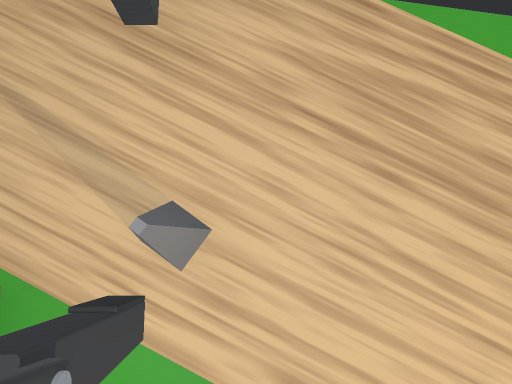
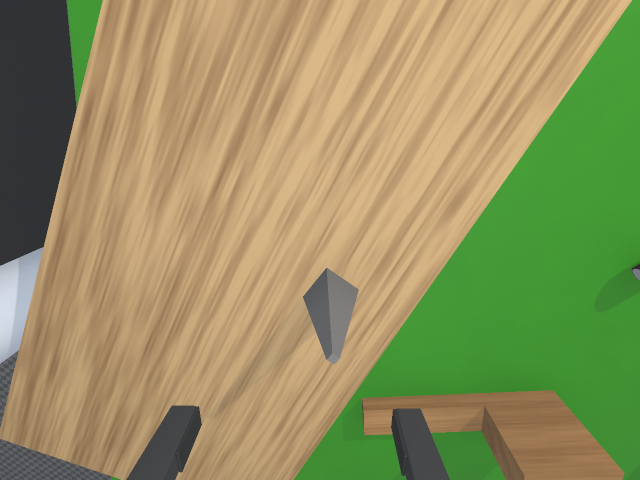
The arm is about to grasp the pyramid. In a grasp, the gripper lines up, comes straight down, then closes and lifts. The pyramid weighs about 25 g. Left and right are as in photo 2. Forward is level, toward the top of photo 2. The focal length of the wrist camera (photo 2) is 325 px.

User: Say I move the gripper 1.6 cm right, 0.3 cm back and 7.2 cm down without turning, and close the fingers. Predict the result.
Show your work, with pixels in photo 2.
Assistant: Open fingertips: (270, 317) and (394, 319)
Their height above the table: 5.1 cm
Way in: clear.
The fingers overlap it by 1.0 cm from their tips.
They meet a corner or a slope.
That's too steep for friction to hold.
Answer: It slips out as the fingers close.
